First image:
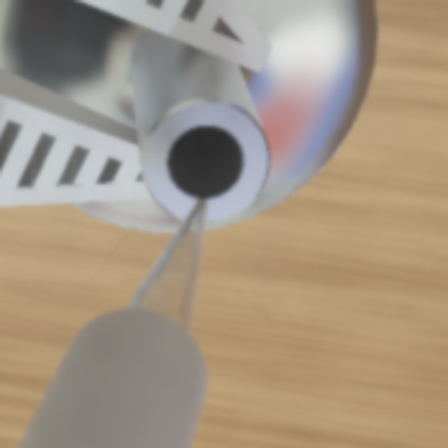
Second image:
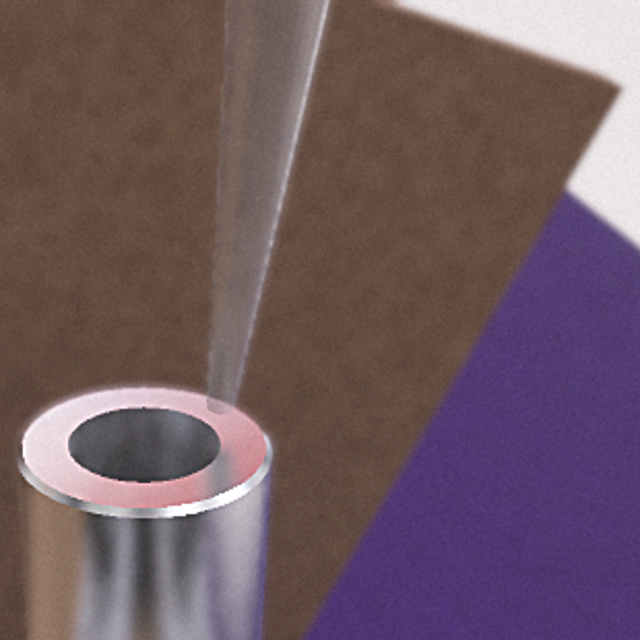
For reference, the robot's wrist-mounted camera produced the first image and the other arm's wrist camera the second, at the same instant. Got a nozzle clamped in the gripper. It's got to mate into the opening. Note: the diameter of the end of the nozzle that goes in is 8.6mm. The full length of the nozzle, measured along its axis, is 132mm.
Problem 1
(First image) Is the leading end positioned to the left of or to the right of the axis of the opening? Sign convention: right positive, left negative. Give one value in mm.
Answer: -1.6

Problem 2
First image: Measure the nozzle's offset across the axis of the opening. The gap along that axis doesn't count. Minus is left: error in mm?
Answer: -1.6 mm

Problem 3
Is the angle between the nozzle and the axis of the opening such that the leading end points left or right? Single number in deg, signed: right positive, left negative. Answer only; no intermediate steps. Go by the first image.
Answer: +10

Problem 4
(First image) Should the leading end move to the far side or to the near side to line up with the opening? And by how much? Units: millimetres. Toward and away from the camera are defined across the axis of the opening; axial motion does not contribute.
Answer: near side, 4.7 mm

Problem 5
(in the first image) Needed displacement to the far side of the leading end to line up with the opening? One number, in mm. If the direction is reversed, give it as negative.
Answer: -4.7
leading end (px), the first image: (201, 206)
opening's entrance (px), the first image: (205, 162)
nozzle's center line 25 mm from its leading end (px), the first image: (175, 273)
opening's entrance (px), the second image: (144, 443)
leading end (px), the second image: (220, 406)
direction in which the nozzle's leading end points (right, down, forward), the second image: [-0.07, 0.76, 0.65]
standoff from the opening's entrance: 1.6 mm
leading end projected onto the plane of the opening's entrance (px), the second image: (219, 429)
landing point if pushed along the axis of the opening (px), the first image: (200, 202)

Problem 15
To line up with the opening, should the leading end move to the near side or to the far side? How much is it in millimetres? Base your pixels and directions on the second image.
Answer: near side, 1.9 mm

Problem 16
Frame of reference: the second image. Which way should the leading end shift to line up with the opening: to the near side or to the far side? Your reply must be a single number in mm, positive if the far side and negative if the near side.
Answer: -1.9
